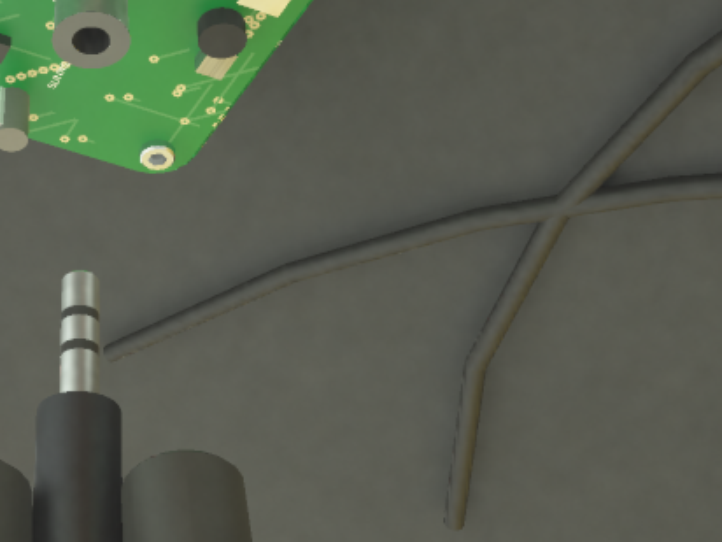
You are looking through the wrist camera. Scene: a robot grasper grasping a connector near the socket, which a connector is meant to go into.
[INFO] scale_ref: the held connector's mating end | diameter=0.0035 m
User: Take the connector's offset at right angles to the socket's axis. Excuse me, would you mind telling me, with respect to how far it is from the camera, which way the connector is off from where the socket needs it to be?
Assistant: Too far from the camera
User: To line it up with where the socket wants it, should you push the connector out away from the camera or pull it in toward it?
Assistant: Pull in
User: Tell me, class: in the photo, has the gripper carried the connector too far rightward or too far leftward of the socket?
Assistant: It has carried it too far leftward.
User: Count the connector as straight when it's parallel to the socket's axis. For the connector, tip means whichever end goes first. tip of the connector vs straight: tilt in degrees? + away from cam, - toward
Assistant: -2°
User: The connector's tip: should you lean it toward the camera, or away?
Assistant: away
